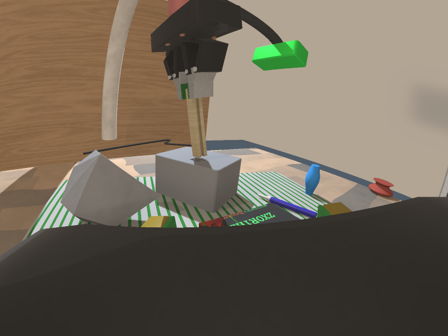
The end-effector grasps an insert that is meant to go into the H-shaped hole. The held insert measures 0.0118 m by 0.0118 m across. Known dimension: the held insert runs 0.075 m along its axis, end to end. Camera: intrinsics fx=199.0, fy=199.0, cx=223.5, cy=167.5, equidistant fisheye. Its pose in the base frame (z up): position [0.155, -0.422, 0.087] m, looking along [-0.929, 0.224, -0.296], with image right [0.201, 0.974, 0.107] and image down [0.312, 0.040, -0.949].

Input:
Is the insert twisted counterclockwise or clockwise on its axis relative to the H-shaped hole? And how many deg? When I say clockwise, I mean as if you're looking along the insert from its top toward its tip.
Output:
Can't tell exactly from this view: somewhere between 55.0 degrees clockwise and 10.0 degrees clockwise. A closer look or another angle would help.
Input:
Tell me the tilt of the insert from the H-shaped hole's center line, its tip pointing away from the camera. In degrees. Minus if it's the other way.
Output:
+3.5
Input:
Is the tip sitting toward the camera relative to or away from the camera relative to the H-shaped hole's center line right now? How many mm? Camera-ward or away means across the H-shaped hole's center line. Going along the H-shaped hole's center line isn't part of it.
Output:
Hard to tell from this view: probably between 4.0 mm toward and 13.0 mm away. A closer look or another angle would help.
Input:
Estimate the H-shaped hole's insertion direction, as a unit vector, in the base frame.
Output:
[0.00, 0.00, -1.00]
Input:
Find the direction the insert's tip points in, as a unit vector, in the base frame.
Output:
[-0.04, 0.19, -0.98]
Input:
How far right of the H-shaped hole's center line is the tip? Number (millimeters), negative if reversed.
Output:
+1.4
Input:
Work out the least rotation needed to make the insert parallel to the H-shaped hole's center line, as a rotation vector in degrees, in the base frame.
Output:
[-11, -2, 0]
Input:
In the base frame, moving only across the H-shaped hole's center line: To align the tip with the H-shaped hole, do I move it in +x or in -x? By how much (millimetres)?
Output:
Can't tell exactly from this view: probably between 3.0 mm -x and 14.0 mm +x. A closer look or another angle would help.
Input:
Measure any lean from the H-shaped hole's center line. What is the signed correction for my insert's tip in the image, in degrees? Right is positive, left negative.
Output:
-10.5°
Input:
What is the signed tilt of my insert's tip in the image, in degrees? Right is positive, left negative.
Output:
10.5°
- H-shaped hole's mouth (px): (198, 159)
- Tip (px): (199, 155)
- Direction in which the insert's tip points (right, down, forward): [0.07, 0.93, 0.37]
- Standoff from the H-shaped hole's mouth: 3.8 mm
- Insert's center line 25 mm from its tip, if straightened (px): (201, 133)
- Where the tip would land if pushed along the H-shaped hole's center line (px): (199, 159)
